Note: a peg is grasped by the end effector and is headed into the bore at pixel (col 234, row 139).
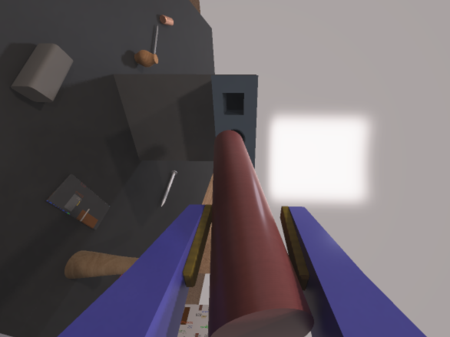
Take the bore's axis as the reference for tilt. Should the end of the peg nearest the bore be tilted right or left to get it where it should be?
right
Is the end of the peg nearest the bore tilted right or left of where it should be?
left
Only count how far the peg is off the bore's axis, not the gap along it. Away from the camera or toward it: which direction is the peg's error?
Toward the camera.
